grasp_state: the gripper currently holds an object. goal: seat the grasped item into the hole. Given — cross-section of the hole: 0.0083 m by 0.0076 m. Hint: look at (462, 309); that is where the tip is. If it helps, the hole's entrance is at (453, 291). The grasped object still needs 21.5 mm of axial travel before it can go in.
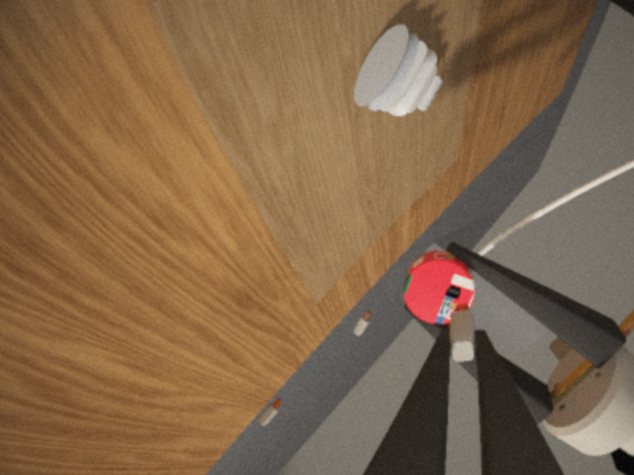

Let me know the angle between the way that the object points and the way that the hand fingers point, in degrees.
1 degree
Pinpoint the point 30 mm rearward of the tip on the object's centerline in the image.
(462, 340)
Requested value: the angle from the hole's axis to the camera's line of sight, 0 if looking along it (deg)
24 degrees
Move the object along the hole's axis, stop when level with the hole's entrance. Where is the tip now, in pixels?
(461, 293)
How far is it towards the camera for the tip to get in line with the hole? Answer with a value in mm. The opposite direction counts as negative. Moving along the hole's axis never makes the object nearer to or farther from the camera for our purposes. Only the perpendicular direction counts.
0.8
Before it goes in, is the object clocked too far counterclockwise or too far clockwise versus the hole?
counterclockwise
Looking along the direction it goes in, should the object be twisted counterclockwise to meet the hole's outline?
No.
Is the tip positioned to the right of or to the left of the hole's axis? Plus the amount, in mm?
Right, 4.7 mm
